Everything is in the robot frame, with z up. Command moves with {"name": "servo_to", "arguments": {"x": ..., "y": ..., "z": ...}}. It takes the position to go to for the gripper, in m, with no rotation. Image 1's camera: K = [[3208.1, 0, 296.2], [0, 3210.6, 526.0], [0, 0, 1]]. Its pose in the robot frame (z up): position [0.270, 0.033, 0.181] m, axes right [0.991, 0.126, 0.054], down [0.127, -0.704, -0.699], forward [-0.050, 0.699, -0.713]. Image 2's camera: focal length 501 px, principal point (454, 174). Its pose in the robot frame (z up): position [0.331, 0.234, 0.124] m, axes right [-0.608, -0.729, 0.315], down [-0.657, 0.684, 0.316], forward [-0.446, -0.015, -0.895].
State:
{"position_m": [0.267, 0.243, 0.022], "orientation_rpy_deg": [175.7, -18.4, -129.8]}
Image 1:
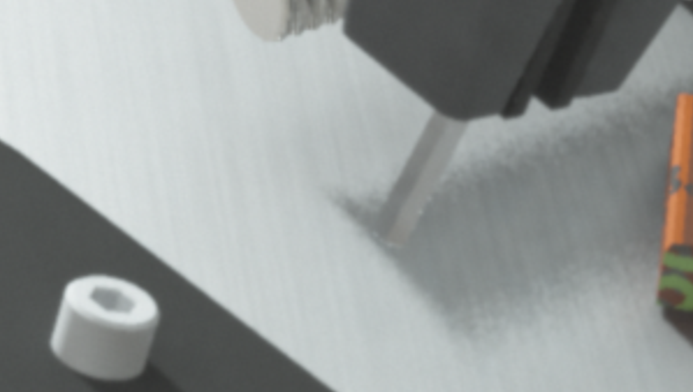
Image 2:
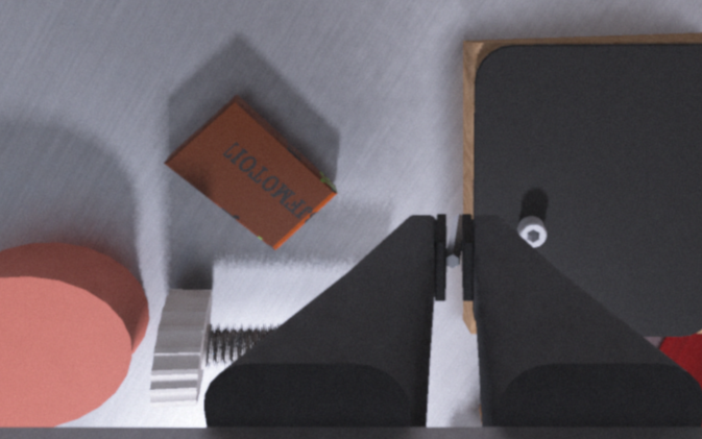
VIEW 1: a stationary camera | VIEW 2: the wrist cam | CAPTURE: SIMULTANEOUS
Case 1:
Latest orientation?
[175.7, -18.4, -129.8]
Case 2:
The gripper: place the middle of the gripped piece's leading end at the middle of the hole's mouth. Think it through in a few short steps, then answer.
Now at [0.267, 0.243, 0.022]
Move by [-0.021, -0.012, 0.000]
x: 0.267 - 0.021 = 0.246
y: 0.243 - 0.012 = 0.231
z: 0.022 + 0.000 = 0.022
So: {"name": "servo_to", "arguments": {"x": 0.246, "y": 0.231, "z": 0.022}}
